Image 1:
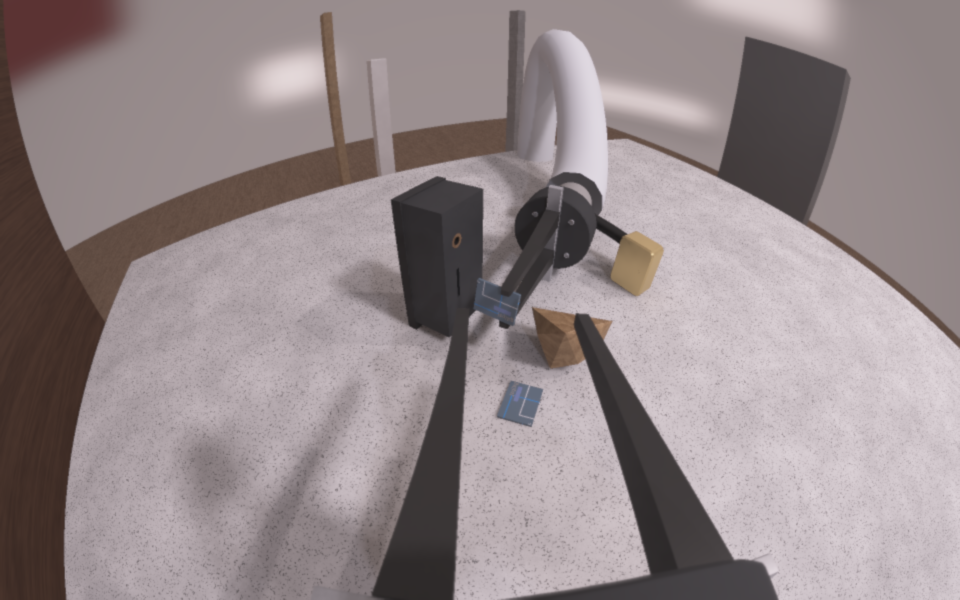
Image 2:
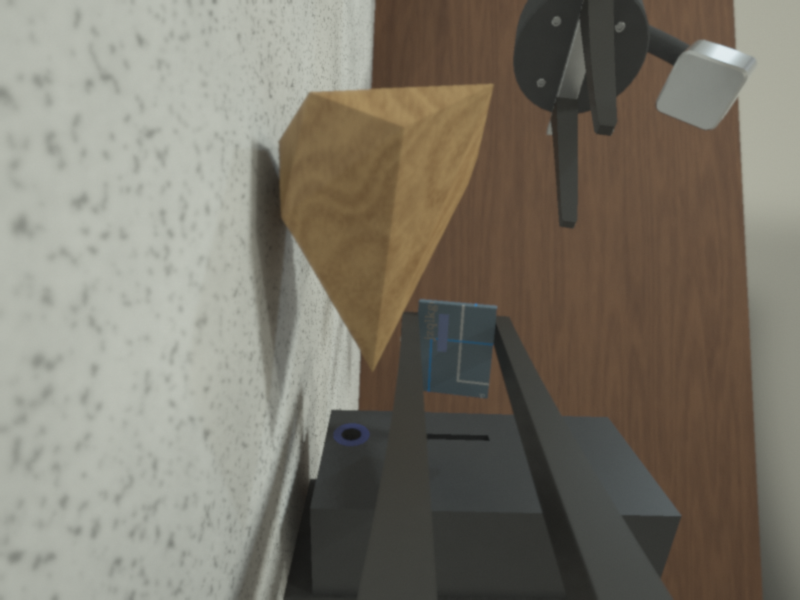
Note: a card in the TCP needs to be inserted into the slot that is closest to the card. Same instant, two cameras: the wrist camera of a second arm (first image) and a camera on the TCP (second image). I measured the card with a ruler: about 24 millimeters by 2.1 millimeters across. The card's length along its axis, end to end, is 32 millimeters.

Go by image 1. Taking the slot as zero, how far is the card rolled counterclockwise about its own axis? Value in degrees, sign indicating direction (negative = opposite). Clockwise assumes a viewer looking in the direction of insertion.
-12

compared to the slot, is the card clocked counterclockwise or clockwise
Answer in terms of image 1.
clockwise

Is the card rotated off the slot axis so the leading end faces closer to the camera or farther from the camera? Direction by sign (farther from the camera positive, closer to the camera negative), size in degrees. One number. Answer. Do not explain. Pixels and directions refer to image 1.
-1

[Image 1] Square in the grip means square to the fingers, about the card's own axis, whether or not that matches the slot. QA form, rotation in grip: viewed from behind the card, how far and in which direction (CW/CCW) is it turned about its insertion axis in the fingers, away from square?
11° CW

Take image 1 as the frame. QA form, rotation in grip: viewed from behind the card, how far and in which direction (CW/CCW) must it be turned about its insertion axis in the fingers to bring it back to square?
11° CCW

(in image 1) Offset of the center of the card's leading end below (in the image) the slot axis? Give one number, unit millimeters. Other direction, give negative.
2.4

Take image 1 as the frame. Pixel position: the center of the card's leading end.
(476, 293)

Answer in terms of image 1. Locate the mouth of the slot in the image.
(458, 282)

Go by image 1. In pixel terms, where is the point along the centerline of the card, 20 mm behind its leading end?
(501, 304)

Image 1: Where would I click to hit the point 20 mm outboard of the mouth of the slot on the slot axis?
(482, 292)

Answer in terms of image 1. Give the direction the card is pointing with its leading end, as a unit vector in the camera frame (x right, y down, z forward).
[-0.85, -0.36, 0.39]

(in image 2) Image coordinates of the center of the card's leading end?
(451, 393)

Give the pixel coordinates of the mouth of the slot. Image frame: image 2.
(452, 437)

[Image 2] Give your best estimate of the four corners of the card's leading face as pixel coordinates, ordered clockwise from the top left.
(416, 387), (487, 395), (487, 399), (415, 390)

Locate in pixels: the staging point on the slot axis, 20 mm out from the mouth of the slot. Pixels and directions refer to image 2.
(458, 386)

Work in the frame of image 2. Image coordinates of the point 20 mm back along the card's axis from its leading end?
(454, 338)

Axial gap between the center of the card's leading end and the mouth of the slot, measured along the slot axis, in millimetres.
16.3 mm

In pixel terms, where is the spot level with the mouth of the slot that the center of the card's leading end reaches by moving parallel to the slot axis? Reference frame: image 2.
(447, 433)

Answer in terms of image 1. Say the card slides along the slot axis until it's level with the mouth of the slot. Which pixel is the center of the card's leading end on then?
(457, 286)

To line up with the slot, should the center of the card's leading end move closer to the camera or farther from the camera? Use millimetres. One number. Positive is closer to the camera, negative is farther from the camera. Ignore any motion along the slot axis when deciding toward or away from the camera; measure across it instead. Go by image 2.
1.4
